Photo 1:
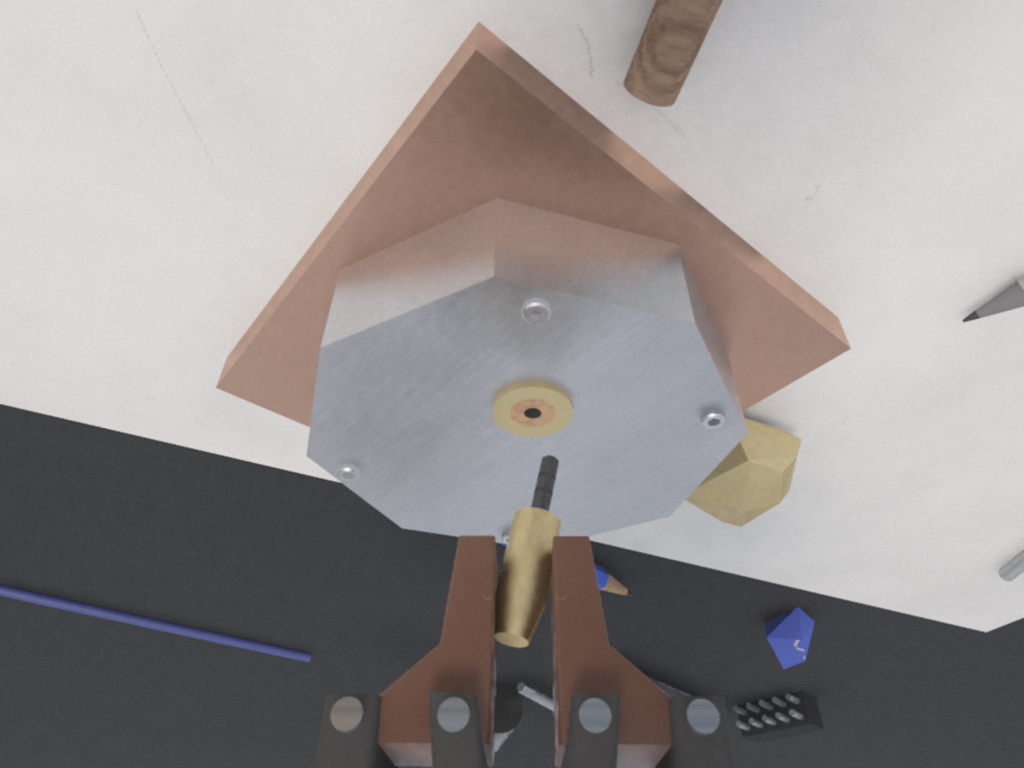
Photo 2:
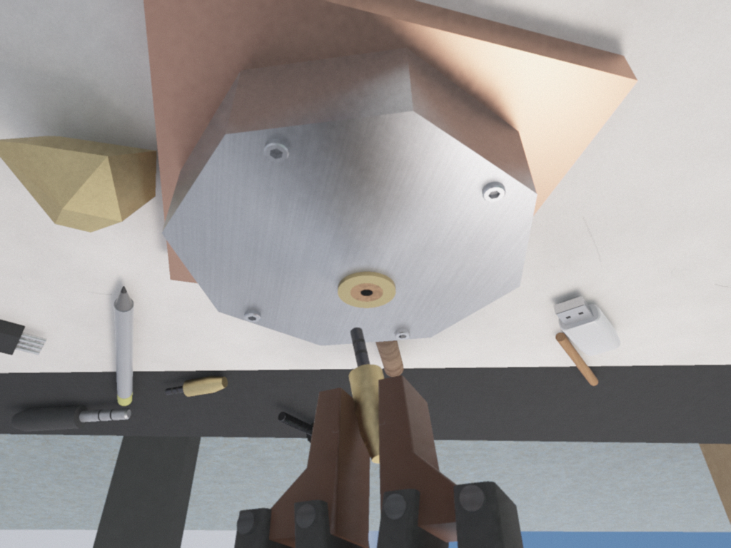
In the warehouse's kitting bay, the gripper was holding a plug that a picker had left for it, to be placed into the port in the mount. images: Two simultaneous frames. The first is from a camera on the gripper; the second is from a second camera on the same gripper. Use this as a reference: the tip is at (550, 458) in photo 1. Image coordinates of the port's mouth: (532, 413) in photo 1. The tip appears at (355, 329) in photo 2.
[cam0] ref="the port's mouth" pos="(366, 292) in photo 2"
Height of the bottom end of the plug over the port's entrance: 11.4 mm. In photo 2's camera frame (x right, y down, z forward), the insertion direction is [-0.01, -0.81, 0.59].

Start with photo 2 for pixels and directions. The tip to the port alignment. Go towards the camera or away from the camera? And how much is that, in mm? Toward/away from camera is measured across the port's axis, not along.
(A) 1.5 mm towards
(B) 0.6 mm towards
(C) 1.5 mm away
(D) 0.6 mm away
A
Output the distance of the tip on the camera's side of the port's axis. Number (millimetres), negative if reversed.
-1.5
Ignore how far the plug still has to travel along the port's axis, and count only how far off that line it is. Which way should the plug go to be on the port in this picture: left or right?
right
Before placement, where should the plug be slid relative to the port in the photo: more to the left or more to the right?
It should be slid more to the right.
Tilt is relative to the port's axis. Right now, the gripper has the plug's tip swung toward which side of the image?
Left
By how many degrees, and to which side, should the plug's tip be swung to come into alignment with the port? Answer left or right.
10 degrees, right
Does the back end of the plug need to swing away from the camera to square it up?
Yes
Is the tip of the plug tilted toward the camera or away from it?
away
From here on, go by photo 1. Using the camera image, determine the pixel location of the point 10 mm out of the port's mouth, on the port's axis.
(533, 452)
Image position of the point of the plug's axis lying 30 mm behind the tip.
(519, 602)
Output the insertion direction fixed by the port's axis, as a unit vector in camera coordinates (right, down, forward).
[0.01, -0.76, 0.65]
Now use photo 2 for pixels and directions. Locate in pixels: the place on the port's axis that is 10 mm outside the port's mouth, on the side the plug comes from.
(367, 322)
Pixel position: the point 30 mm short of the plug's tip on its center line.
(378, 431)
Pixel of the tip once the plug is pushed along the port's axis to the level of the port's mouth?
(356, 295)
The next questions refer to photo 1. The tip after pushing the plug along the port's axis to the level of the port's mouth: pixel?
(549, 413)
